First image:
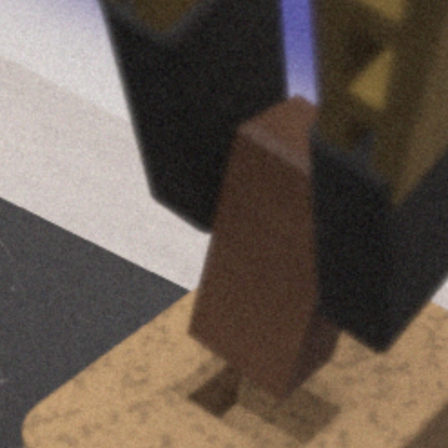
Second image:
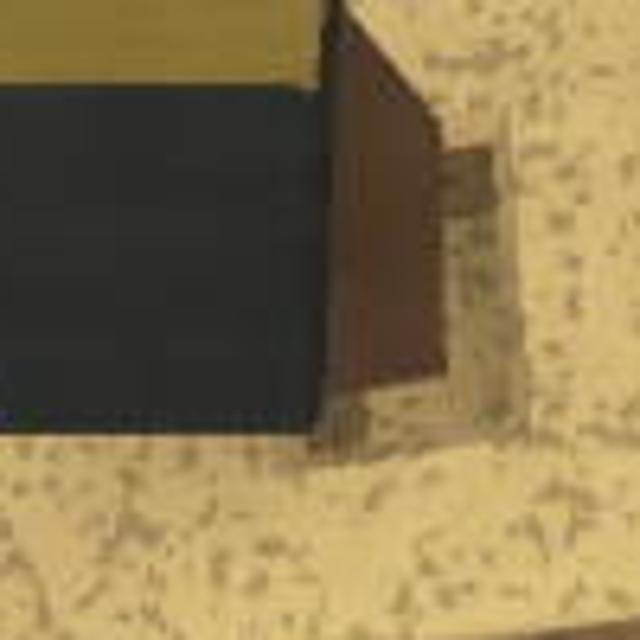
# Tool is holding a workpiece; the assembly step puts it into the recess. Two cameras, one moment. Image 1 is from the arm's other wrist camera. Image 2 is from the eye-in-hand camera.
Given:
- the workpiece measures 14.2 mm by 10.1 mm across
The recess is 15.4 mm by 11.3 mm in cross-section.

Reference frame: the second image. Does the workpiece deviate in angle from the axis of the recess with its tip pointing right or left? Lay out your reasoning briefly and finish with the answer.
Tip at [356, 272]
10 mm back along its center line: [272, 185]
If it were straight, that would be at [280, 205]
The difference has a component of 9.1 px left
At about 19.8 px/mm, that's 9.1 / 19.8 = 0.5 mm
Its tail end leans asin(0.5 / 10) = 3° that way, so its tip points right
Final answer: Right
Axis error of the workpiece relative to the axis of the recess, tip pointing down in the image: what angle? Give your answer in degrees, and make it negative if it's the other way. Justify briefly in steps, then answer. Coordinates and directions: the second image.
Tip at [356, 272]
10 mm back along its center line: [272, 185]
If it were straight, that would be at [280, 205]
The difference has a component of 22.0 px up in the image
At about 19.71 px/mm, that's 22.0 / 19.71 = 1.1 mm
Its tail end leans asin(1.1 / 10) = 6° that way, so its tip points down in the image
Final answer: +6
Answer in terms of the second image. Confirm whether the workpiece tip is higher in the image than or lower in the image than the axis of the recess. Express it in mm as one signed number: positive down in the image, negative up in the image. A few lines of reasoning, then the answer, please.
Tip at [356, 272], recess at [389, 288]
Gap along the axis ≈ 6.8 mm
Pushed straight in, it lands at [403, 314]
Its miss has a component of 27.1 px down in the image
Scale that way ≈ 18.16 px/mm
Offset = 27.1 / 18.16 = 1.5 mm
Final answer: +1.5
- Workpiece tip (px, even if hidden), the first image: [258, 352]
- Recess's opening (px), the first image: [266, 395]
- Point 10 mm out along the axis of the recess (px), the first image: [274, 335]
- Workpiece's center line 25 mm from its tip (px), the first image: [307, 190]
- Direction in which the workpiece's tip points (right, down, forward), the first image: [-0.26, 0.70, 0.66]
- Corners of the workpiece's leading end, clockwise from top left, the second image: [281, 181], [430, 148], [435, 369], [281, 399]
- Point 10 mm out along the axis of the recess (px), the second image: [318, 225]
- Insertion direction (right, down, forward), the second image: [0.38, 0.31, 0.87]
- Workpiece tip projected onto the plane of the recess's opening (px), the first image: [252, 392]
